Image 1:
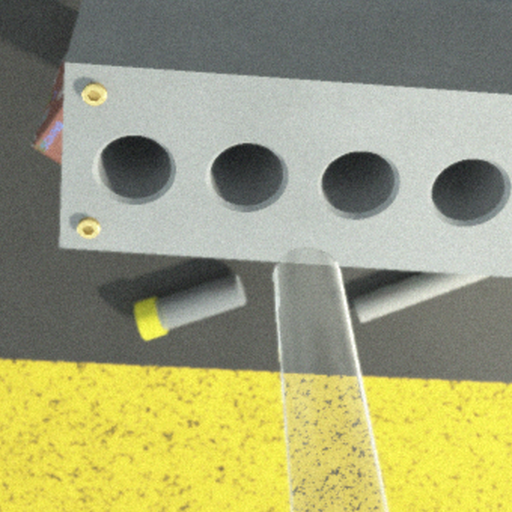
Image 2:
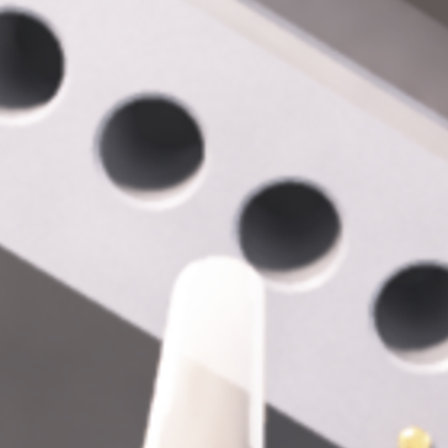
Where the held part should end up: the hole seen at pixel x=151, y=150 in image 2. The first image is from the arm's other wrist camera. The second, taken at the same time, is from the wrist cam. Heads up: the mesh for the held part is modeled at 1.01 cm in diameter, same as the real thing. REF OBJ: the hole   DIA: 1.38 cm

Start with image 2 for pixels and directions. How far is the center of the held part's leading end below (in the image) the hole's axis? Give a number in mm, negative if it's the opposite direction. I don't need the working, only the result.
11.2
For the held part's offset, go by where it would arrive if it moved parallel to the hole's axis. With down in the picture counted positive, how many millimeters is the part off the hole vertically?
11.2 mm
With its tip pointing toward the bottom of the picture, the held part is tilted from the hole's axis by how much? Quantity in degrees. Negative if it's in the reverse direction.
-6
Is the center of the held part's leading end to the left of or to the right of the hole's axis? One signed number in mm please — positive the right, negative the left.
10.1
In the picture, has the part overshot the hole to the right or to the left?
It has overshot to the right.
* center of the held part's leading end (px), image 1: (306, 272)
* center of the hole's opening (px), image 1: (358, 185)
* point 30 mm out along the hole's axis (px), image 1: (392, 290)
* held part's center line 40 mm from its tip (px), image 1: (334, 478)
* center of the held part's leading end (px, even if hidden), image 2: (220, 297)
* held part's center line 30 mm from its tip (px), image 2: (208, 410)
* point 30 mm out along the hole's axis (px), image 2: (129, 193)
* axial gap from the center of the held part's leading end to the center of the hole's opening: 32.5 mm
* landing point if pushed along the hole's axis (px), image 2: (230, 235)
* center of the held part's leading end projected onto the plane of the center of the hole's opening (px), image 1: (284, 160)
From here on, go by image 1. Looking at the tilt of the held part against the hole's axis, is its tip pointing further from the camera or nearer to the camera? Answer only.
further
